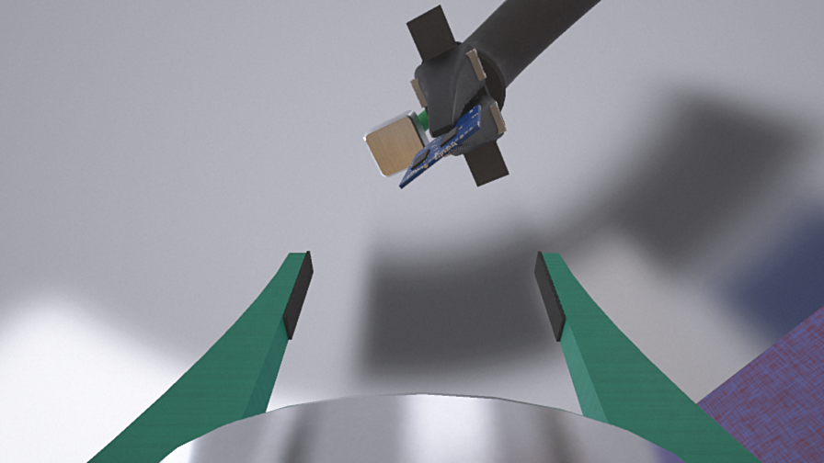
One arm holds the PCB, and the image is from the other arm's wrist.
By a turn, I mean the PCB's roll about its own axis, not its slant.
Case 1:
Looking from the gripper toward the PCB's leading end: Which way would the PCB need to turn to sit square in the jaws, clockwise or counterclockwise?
counterclockwise
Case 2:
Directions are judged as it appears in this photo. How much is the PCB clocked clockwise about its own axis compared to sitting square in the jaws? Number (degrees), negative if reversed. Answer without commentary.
-14
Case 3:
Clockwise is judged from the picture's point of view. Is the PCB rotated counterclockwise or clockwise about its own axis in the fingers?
counterclockwise
